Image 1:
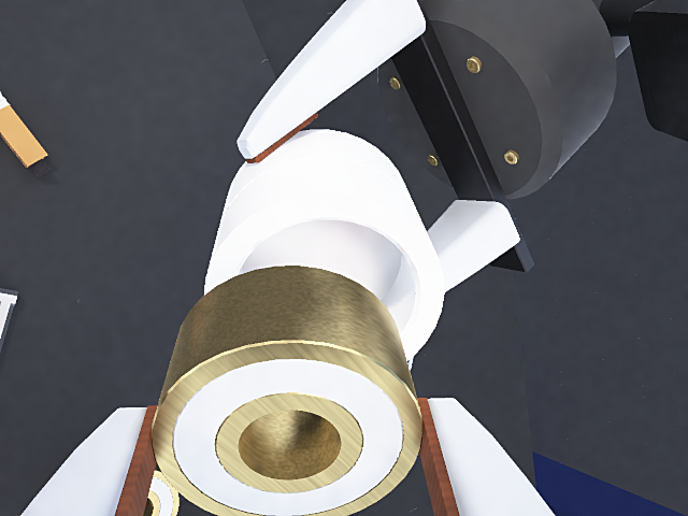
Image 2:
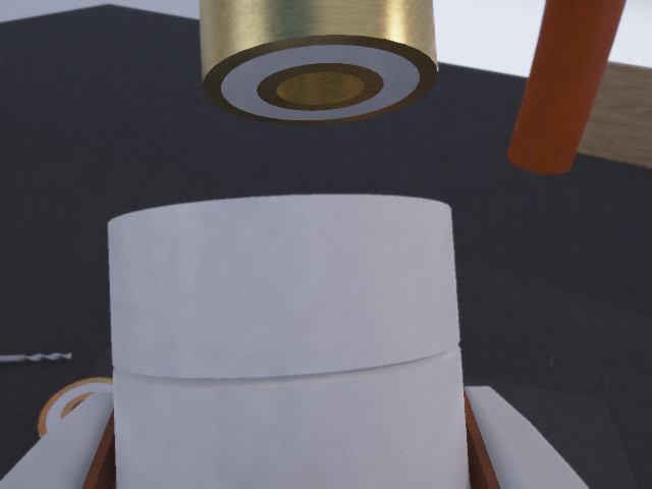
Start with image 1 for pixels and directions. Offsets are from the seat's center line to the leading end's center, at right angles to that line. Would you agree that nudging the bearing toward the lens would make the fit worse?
Yes

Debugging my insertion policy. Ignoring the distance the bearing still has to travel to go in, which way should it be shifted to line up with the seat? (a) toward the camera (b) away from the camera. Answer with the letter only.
b

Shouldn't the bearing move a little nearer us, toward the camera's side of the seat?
No

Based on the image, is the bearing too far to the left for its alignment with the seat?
Yes

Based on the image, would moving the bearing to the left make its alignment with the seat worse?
Yes

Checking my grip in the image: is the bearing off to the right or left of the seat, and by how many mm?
Left, 8.5 mm
